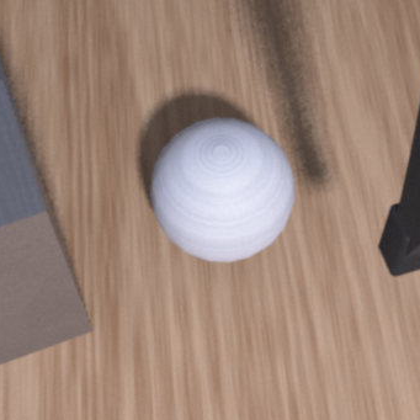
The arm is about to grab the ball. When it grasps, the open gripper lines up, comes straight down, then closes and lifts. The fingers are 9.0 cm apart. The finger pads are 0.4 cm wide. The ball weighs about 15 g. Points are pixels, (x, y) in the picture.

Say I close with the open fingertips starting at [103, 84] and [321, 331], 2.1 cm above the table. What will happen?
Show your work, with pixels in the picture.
Way in: clear.
The fingers overlap it by 1.5 cm from their tips.
Width at the pads: 3.4 cm
Once gripped, the pads press on it about 15° from head-on.
Weight: about 15 g
Center of mass: [222, 190], 0.6 cm horizontally from the middle of where it's gripped
The pads can hold that.
Answer: It's held firmly, and lifts cleanly.
